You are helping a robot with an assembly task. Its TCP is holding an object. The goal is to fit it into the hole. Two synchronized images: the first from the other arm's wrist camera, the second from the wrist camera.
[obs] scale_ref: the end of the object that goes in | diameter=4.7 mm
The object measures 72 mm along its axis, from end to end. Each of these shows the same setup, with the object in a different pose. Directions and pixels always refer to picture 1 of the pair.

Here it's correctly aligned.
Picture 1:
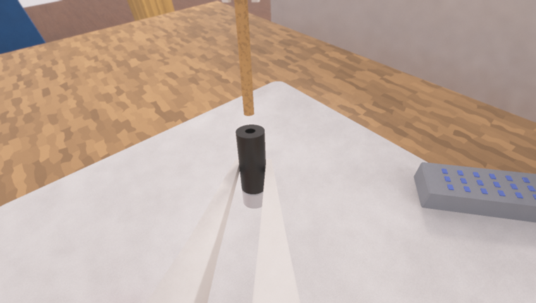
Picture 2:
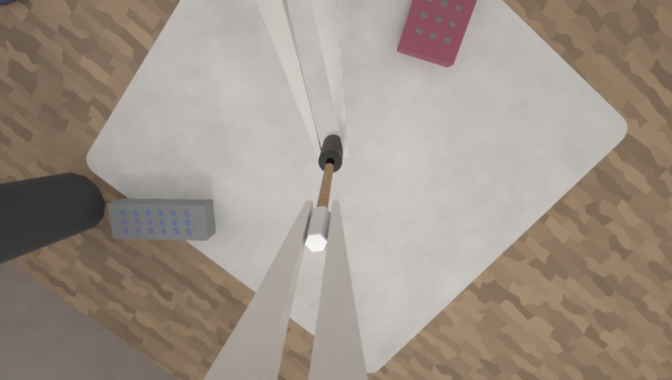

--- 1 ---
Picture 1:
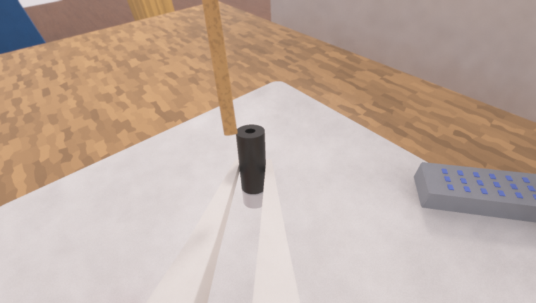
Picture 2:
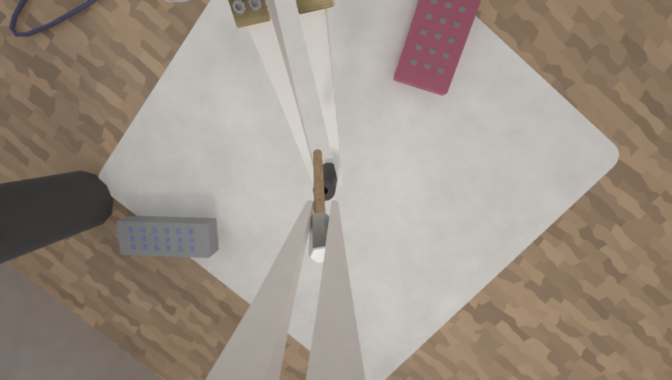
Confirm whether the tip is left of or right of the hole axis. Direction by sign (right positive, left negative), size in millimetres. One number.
-8
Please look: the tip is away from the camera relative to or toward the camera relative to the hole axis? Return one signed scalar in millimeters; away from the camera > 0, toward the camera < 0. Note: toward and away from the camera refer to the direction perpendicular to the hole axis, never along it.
-26
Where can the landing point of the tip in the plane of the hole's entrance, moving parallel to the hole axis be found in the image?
[234, 165]

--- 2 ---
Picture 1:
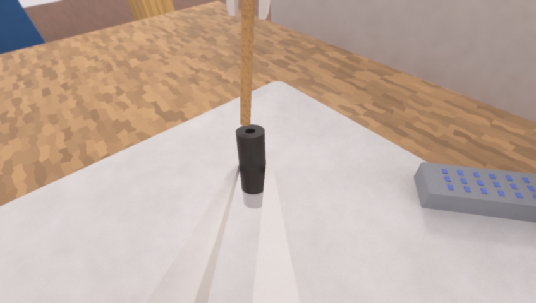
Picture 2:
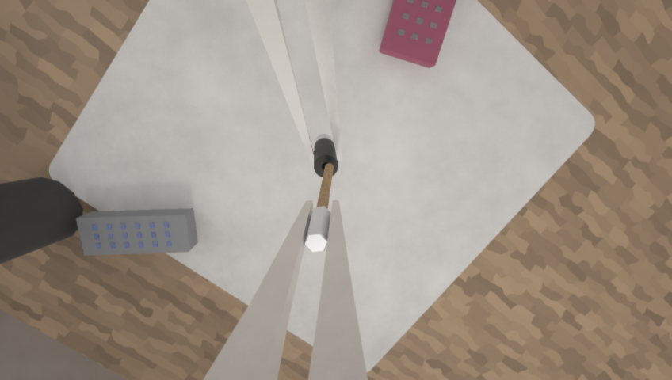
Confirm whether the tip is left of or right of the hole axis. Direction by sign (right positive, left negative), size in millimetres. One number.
-2
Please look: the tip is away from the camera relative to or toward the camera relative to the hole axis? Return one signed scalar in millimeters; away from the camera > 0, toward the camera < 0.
-1
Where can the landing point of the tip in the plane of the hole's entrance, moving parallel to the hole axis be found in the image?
[246, 131]

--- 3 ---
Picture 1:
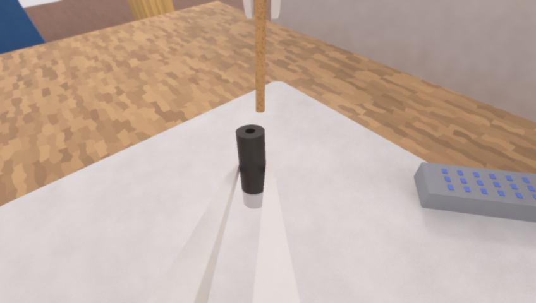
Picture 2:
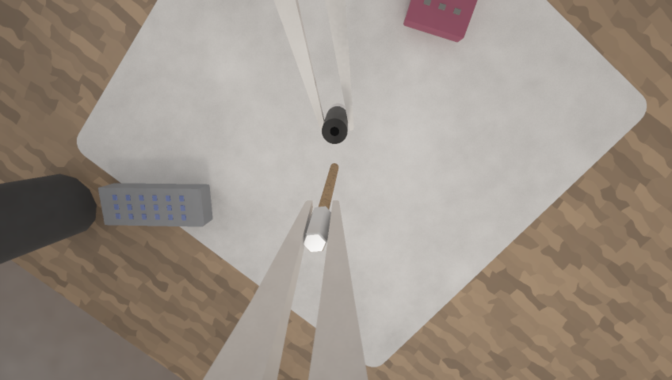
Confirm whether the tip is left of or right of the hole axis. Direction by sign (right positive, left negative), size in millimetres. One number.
5
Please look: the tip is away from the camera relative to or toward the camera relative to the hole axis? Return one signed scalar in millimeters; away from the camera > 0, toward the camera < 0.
18
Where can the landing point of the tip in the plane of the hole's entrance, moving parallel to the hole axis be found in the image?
[260, 114]

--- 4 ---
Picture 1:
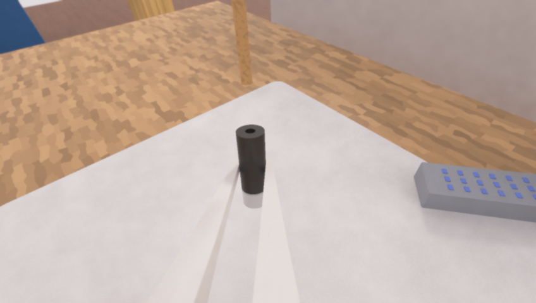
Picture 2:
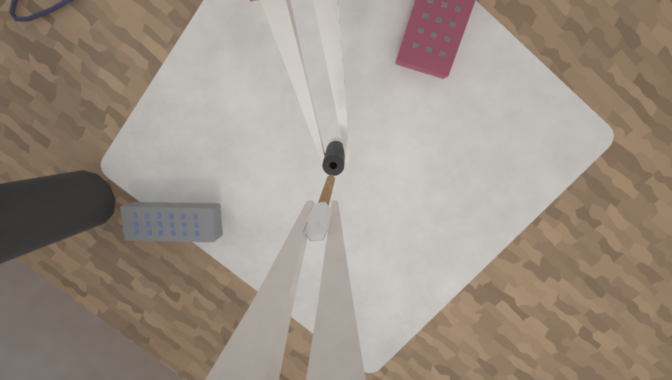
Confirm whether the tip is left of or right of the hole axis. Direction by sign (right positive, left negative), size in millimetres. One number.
0
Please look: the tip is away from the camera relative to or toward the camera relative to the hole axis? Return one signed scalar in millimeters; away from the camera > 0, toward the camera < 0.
0
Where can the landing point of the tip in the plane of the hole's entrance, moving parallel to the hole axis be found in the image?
[250, 130]

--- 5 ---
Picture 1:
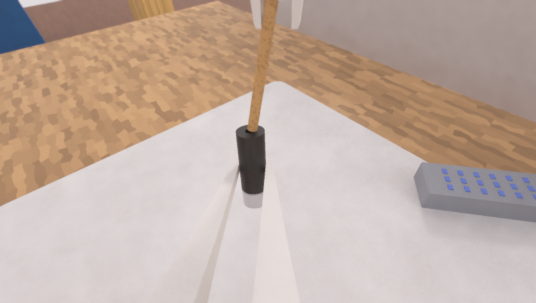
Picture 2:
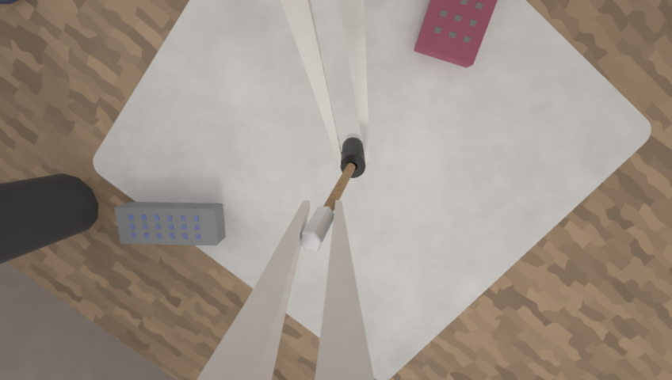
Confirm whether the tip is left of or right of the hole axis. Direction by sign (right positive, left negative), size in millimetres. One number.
1
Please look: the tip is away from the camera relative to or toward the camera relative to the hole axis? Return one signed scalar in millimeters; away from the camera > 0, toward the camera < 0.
0
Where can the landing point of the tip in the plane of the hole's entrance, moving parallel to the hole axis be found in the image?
[252, 131]
